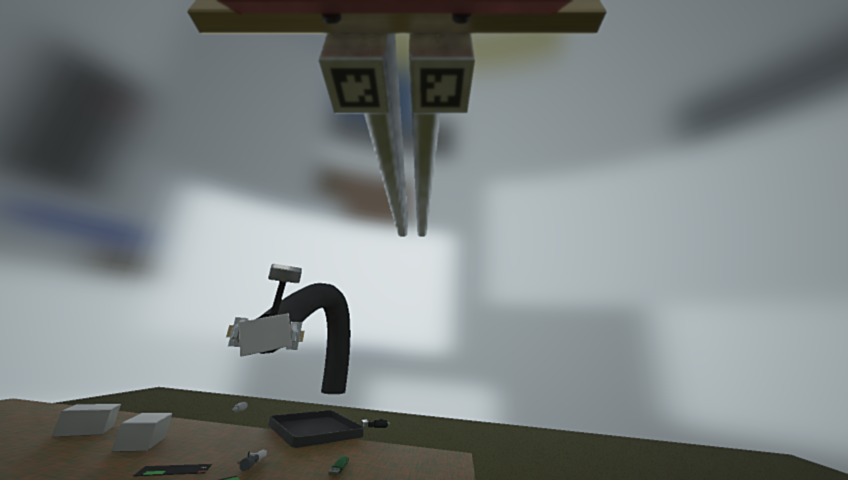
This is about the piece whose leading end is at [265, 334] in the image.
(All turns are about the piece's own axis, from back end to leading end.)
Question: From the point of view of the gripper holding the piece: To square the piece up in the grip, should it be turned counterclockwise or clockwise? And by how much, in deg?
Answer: 16.1° counterclockwise
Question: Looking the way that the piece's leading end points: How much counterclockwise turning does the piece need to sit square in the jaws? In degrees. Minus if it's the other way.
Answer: 16.1
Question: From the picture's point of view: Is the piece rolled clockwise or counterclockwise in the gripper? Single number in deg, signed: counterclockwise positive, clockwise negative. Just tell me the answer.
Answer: 16.1
